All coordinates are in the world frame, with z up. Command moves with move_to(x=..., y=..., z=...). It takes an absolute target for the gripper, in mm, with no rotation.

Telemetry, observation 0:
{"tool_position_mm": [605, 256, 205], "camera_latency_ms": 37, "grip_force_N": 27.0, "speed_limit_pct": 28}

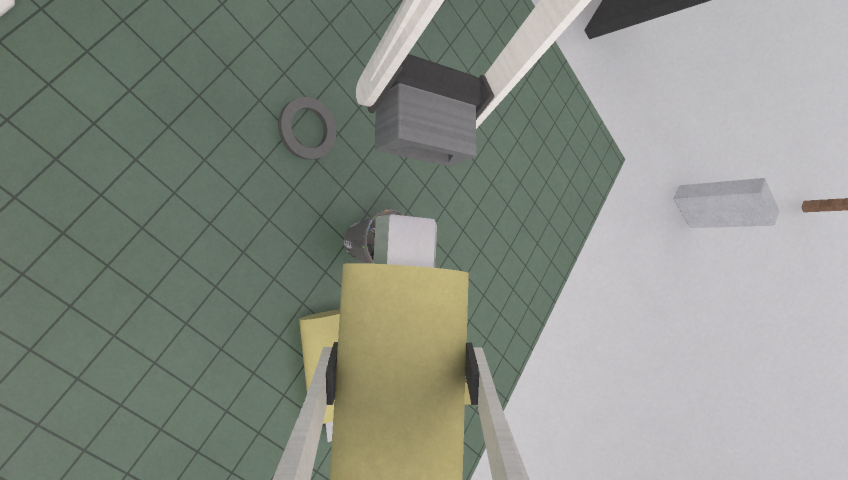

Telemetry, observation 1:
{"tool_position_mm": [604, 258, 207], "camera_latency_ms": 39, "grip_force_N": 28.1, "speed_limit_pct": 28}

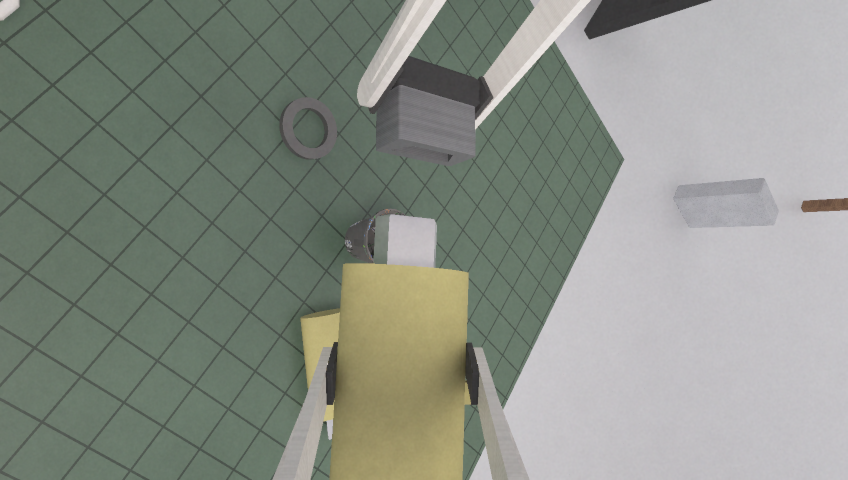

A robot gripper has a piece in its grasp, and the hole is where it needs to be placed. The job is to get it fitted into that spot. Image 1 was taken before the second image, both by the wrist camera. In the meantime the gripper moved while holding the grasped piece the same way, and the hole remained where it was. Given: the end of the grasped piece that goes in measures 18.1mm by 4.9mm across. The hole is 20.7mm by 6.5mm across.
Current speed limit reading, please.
28%
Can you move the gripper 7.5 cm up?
move_to(x=604, y=258, z=282)
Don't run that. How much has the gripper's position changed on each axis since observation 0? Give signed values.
[-1, 2, 2]
